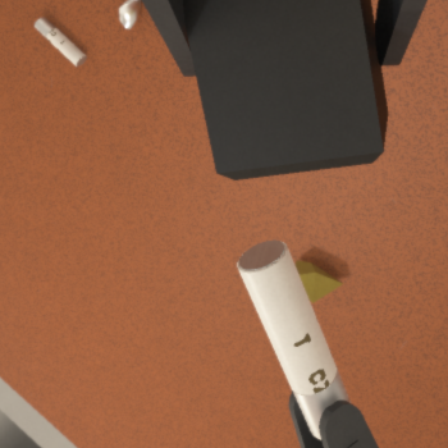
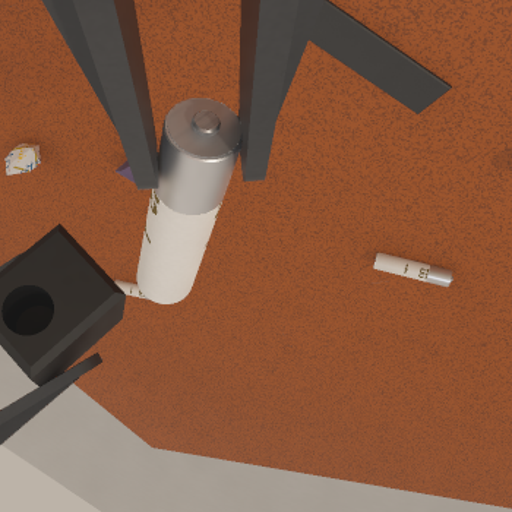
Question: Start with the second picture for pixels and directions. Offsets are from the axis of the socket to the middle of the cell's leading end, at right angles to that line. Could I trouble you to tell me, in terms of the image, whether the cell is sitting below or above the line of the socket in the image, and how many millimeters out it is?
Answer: Above, 1.9 mm

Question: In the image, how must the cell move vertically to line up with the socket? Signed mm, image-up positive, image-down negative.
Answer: -1.9 mm

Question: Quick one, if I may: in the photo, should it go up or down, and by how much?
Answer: Down, 1.9 mm

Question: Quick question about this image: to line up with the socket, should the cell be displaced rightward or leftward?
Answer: It should be displaced leftward.

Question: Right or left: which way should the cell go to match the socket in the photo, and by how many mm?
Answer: Left, 27.3 mm

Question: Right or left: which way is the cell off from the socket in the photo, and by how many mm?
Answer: Right, 27.3 mm

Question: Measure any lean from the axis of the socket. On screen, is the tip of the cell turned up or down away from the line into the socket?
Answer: down

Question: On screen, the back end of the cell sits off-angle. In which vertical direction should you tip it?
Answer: Down

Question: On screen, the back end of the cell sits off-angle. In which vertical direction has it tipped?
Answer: Up

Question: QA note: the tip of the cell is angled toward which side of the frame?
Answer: Left
